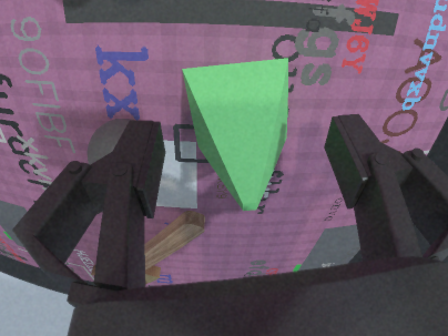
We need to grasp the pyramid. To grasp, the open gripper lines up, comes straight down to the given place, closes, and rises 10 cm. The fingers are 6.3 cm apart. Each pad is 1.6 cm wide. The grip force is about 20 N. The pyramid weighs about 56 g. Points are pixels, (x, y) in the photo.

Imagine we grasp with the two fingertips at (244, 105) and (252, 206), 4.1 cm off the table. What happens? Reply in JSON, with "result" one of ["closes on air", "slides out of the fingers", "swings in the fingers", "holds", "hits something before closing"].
{"result": "holds"}
